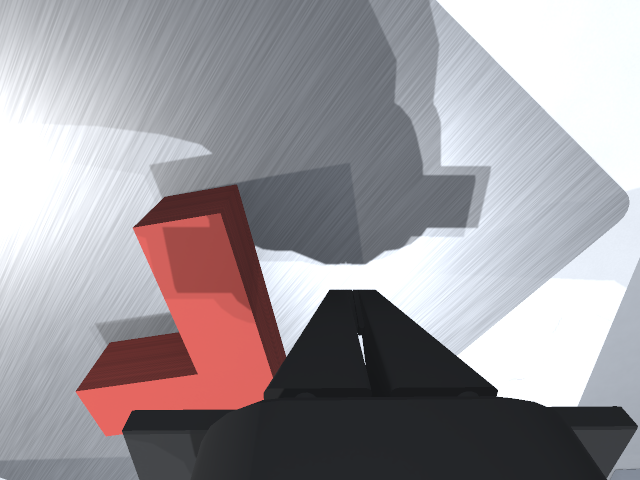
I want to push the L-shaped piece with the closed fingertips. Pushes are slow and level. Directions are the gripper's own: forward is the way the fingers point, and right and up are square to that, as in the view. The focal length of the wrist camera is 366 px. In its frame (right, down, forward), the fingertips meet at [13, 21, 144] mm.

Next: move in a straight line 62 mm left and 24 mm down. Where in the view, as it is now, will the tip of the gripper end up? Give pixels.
[201, 340]

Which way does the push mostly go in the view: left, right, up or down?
left

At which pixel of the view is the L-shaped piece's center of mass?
[202, 336]

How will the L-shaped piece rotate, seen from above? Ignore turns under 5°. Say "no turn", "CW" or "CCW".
no turn

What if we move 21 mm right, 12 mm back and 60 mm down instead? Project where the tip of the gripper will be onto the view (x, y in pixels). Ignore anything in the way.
[395, 422]

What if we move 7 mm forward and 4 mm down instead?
[349, 291]
